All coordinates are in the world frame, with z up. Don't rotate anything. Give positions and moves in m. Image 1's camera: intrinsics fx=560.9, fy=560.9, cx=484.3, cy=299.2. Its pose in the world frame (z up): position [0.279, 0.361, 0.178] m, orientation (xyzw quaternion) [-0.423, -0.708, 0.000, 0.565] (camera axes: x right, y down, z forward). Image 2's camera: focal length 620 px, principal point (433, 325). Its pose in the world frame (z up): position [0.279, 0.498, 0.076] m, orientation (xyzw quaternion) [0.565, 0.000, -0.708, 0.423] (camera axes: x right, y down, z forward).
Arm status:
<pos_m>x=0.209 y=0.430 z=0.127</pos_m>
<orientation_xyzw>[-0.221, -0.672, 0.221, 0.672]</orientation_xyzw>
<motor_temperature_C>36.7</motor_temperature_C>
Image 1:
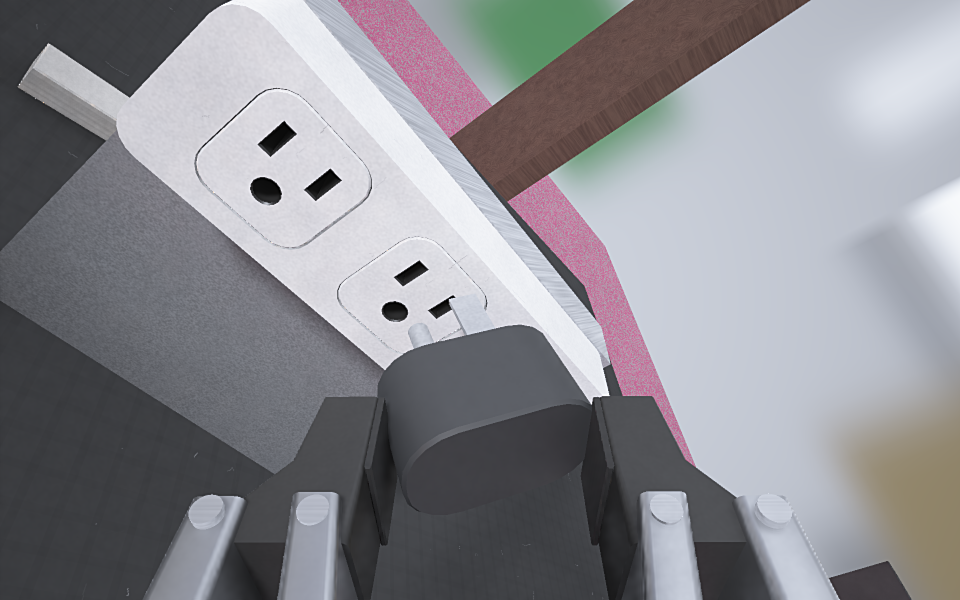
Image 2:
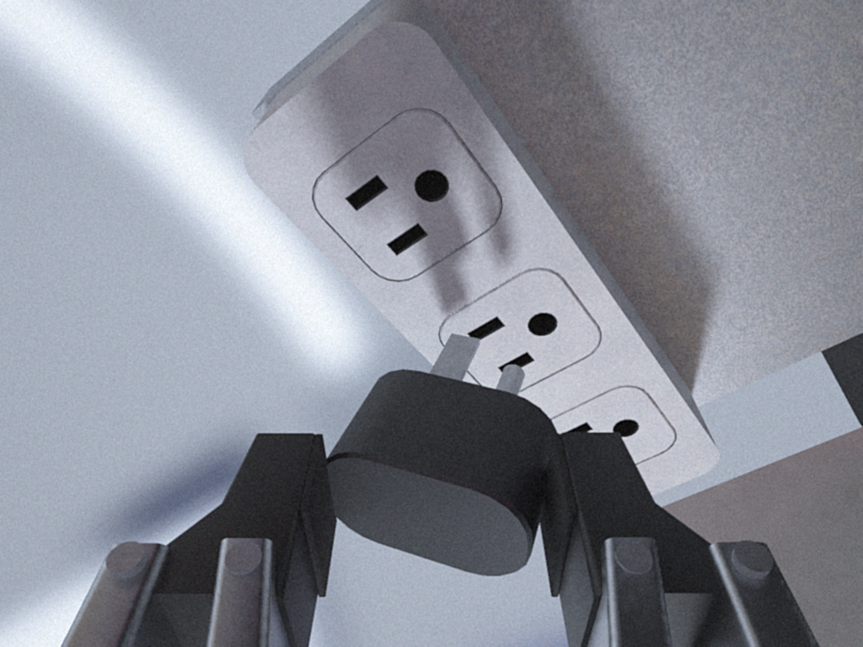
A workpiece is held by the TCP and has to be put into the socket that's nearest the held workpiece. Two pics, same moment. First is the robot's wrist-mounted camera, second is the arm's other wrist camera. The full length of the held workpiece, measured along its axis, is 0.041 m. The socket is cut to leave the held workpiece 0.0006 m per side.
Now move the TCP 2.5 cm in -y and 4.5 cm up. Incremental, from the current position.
x=0.000 y=-0.025 z=0.045
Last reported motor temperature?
36.7 C
